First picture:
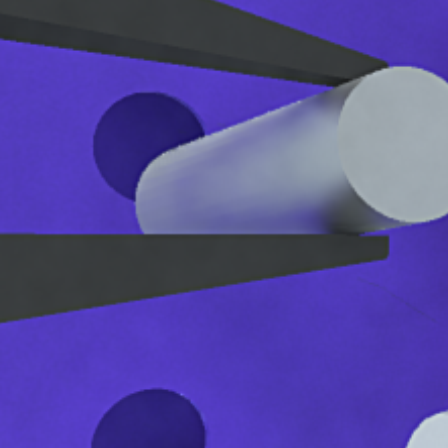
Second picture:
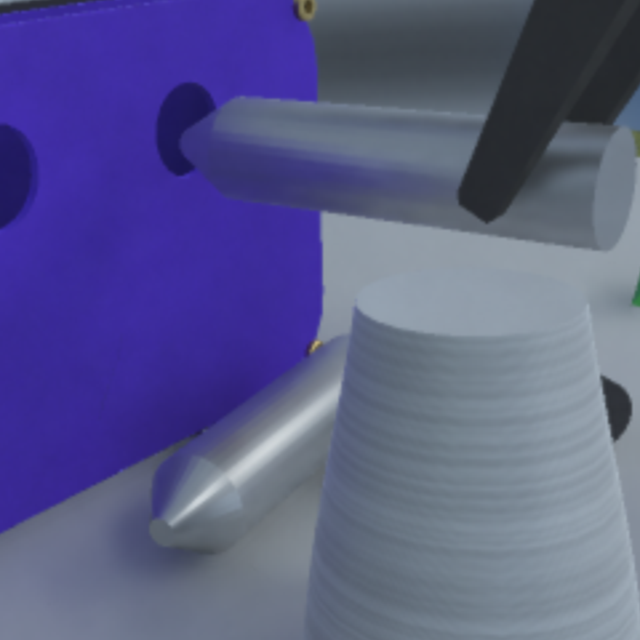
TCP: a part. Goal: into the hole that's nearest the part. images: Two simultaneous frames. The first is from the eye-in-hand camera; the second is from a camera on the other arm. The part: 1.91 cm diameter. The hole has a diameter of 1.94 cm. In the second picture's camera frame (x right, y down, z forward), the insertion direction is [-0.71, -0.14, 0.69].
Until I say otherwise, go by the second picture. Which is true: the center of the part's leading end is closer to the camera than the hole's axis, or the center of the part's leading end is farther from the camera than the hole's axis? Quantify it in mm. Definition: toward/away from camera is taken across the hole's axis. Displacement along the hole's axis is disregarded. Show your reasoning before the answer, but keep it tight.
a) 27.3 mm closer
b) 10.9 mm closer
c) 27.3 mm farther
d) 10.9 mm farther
The second picture: tip at (188, 142), hole at (187, 129)
The first picture: tip at (171, 212), hole at (153, 148)
Let g be the gap along the axis, d the offset away from the second picture's camera, and s the offset downward in the second picture
s ≈ 2.5 mm
In the second picture it looks 0.2 mm out along the axis: 0.75 g + 0.66 d = 0.2
In the first picture it looks 10.9 mm across the axis (down is positive): -0.9 d + 0.43 s = 10.9
Solving: g = 9.9 mm, d = -10.9 mm
So: b

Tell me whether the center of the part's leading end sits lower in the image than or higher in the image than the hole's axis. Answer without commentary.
lower

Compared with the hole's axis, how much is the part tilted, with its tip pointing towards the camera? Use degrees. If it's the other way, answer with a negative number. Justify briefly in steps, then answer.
If it were straight, the part would be seen about 49° from end-on
It's seen about 54° from end-on
Its tail end leans 54 - 49 = 5° farther from the camera, so its tip points closer to the camera
So: 5
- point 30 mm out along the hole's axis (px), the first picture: (215, 138)
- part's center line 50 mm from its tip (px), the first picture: (303, 174)
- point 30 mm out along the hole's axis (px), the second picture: (308, 139)
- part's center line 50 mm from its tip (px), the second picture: (430, 169)
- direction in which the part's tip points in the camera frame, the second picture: [-0.77, -0.15, 0.62]
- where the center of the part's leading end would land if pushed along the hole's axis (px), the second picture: (150, 139)
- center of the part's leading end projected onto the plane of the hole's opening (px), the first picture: (153, 213)
